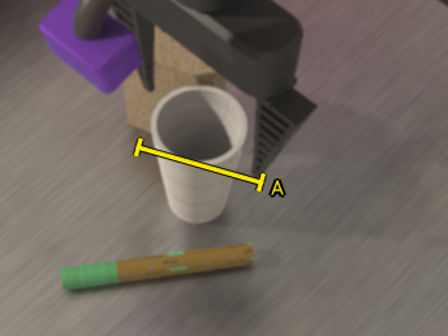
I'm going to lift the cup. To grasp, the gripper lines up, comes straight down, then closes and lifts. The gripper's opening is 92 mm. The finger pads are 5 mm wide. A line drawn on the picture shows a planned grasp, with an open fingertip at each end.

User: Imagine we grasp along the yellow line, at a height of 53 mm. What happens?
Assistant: It's held firmly, and lifts cleanly.
